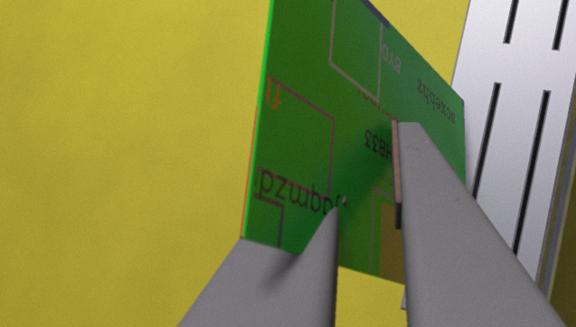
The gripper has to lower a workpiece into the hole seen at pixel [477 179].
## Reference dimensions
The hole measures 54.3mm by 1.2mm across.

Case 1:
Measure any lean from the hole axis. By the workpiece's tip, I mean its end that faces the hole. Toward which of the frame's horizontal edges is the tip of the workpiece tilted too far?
Toward the bottom edge

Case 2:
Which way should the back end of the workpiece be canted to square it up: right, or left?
It should be canted right.

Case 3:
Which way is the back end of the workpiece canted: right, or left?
It's canted left.

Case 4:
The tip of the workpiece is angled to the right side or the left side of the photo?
It is angled to the right side.

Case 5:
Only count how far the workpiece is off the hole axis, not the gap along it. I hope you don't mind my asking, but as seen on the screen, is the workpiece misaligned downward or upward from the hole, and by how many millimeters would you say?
Downward, 4.5 mm

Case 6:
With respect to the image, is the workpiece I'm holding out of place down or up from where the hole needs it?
down

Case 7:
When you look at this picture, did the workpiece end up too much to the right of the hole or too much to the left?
left

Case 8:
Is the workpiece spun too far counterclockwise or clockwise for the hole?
Counterclockwise
